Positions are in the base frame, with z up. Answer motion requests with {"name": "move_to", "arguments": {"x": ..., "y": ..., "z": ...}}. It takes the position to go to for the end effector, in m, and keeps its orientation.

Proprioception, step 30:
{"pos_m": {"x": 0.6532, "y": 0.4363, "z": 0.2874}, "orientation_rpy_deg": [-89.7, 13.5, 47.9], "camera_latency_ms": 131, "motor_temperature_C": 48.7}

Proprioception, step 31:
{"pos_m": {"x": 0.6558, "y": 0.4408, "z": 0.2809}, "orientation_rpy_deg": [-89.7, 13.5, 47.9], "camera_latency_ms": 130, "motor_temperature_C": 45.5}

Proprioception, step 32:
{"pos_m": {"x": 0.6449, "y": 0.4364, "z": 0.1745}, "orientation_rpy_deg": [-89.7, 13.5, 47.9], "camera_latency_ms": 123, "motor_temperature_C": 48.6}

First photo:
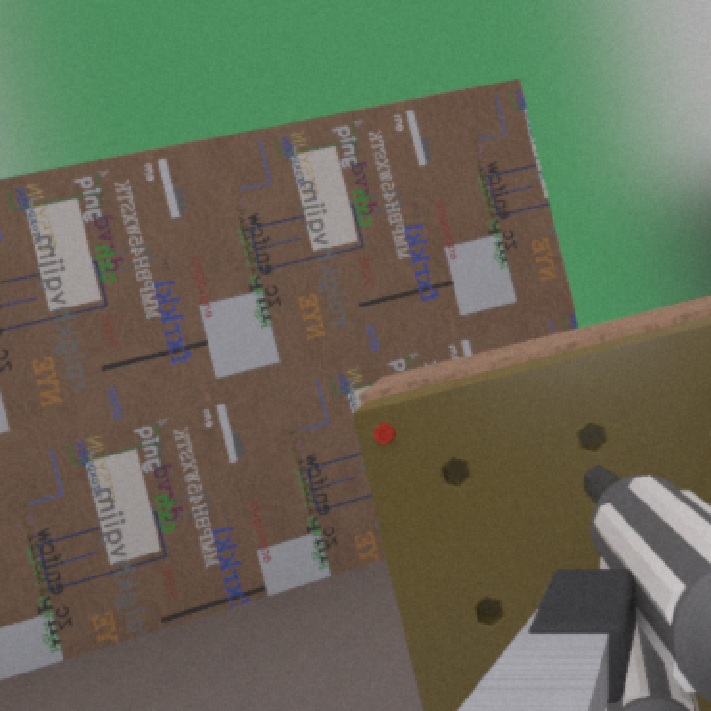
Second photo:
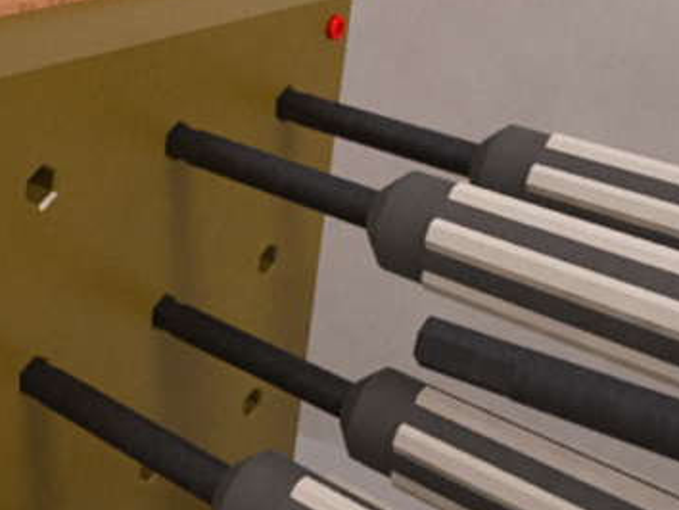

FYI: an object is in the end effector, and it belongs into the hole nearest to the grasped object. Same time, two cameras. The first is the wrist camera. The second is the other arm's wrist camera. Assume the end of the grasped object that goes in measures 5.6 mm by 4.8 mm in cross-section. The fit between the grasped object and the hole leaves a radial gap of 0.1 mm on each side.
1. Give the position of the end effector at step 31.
{"x": 0.6558, "y": 0.4408, "z": 0.2809}
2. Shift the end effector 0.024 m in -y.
{"name": "move_to", "arguments": {"x": 0.6449, "y": 0.4124, "z": 0.1745}}
